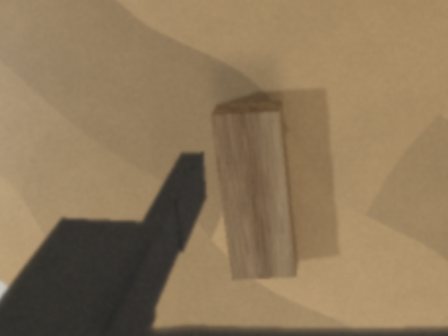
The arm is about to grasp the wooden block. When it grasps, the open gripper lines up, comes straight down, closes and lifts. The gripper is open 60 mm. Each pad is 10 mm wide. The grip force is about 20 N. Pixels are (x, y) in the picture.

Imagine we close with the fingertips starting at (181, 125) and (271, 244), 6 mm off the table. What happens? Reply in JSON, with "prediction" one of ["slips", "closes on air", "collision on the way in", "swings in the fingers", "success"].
{"prediction": "collision on the way in"}
